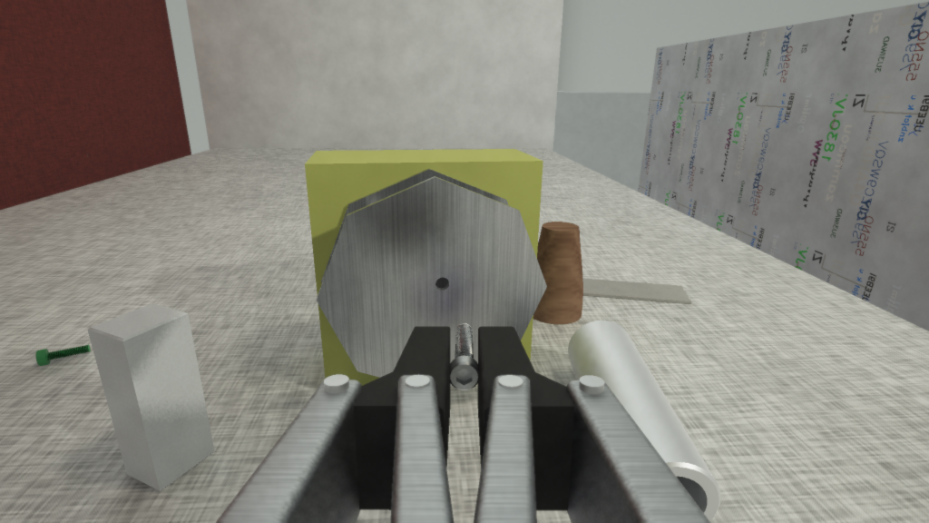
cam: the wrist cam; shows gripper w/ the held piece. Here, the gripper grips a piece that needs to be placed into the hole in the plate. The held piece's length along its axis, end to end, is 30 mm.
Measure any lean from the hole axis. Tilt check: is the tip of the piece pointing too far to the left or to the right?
right

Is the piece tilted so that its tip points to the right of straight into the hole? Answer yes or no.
yes

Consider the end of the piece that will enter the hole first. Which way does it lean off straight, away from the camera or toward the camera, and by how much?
Away from the camera, 8.7°

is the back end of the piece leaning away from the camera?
no

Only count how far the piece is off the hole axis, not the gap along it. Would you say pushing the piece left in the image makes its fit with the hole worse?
No
